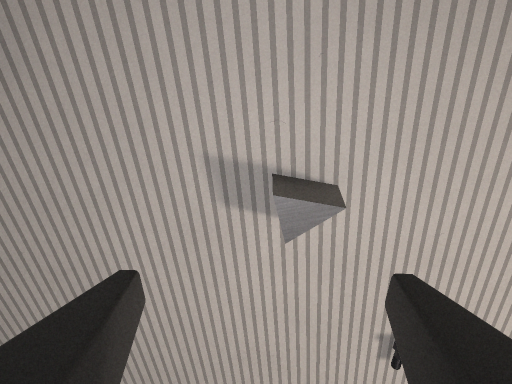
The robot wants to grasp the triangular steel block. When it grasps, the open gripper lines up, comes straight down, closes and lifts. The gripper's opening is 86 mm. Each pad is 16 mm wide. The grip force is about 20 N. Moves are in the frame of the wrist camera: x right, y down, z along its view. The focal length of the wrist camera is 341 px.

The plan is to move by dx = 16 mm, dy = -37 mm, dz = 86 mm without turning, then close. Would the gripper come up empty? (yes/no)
no
